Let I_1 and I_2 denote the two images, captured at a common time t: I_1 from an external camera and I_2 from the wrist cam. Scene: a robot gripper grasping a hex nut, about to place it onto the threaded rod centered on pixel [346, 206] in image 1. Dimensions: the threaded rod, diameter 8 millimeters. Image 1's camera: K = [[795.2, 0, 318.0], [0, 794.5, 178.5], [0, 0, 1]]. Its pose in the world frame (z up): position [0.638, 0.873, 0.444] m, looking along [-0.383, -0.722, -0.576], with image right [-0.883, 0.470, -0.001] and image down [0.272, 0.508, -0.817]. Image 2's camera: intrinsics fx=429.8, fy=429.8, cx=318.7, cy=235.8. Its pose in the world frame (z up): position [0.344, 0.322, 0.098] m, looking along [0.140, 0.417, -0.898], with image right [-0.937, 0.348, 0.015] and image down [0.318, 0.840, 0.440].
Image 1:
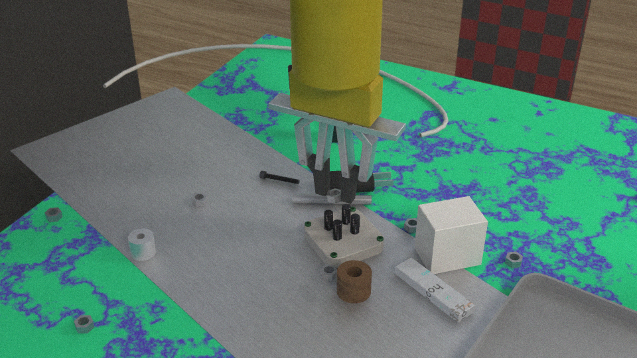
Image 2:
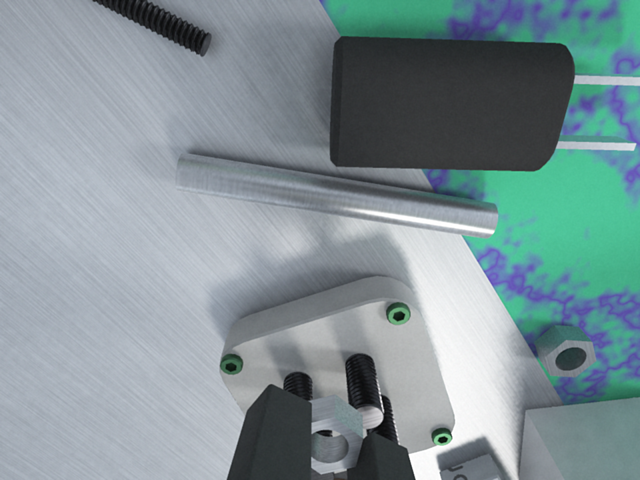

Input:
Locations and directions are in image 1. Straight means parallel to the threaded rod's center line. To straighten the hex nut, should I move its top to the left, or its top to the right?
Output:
Top to the right
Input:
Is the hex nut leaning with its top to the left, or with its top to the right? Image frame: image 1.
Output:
Top to the left
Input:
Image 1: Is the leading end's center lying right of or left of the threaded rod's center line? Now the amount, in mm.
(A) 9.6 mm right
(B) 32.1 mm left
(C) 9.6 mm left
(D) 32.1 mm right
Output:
C
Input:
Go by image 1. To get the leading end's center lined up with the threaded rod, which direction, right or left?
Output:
Right
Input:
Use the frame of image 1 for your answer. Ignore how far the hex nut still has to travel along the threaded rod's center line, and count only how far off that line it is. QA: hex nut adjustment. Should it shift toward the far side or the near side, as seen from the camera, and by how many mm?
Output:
Near side, 3.2 mm
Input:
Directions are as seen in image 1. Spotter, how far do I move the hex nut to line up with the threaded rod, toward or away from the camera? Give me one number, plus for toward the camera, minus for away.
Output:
+3.2 mm
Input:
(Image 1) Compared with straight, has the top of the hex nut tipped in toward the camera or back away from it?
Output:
It has tipped 6 degrees back away from the camera.
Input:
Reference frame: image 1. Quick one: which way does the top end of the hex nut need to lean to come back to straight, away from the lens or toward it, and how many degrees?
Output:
Toward the lens, 6°
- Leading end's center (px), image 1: (335, 199)
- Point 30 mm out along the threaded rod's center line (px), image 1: (346, 178)
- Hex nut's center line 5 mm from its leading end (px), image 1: (334, 194)
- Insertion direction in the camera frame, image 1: [0.00, 0.82, 0.58]
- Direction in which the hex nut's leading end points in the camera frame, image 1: [0.10, 0.87, 0.49]
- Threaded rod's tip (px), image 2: (367, 417)
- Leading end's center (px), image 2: (329, 421)
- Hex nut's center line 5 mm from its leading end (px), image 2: (327, 439)
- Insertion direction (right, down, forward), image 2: [-0.02, -0.44, 0.90]
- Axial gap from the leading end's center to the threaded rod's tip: 4.9 mm
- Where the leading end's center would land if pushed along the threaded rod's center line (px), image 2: (328, 402)
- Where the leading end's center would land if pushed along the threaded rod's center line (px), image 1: (335, 204)
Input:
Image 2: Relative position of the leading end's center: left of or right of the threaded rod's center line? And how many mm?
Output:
Left, 8.4 mm
